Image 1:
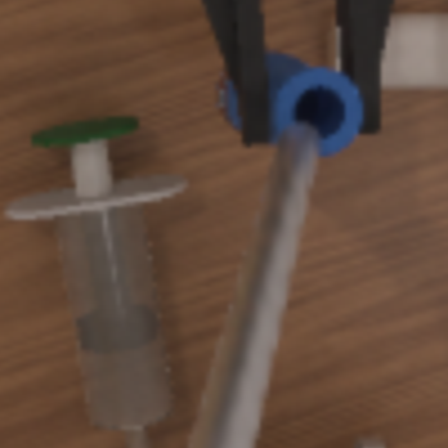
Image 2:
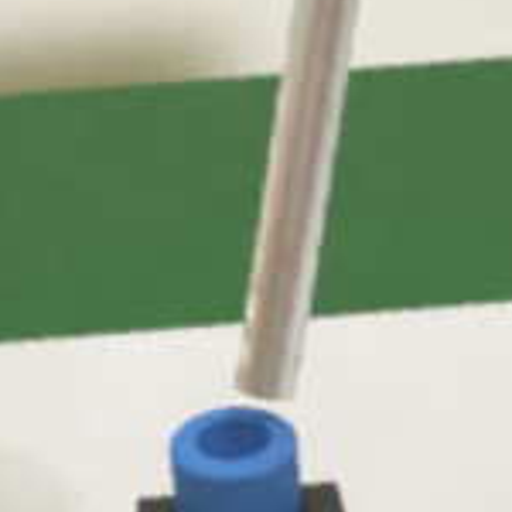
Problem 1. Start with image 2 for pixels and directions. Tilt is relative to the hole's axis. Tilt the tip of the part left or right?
Right

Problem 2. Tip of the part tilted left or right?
Left

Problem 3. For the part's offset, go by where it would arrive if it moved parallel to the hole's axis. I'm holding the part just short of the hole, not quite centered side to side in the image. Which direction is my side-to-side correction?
Leftward.

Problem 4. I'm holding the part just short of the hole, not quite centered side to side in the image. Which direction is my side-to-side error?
Rightward.

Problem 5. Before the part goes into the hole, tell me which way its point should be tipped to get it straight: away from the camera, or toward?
Away

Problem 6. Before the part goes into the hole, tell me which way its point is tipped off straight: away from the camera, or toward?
Toward

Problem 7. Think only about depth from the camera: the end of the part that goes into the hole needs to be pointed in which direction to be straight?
Away from the camera

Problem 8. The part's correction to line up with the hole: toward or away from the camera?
Toward
